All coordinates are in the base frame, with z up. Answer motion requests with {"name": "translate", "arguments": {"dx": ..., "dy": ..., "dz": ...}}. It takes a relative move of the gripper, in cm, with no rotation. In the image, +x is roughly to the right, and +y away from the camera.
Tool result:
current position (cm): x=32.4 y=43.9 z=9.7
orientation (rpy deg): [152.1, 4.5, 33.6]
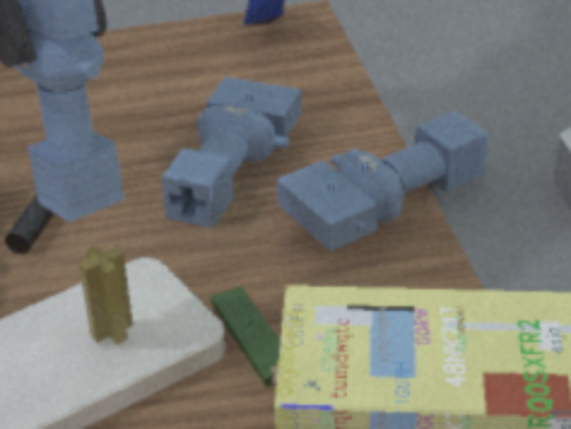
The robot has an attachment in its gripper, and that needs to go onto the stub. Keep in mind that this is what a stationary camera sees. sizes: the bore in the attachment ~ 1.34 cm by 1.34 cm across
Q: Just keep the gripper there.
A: {"name": "translate", "arguments": {"dx": 0.0, "dy": 0.0, "dz": 0.0}}

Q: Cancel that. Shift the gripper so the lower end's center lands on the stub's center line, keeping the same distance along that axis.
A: {"name": "translate", "arguments": {"dx": 0.3, "dy": -0.7, "dz": 0.0}}
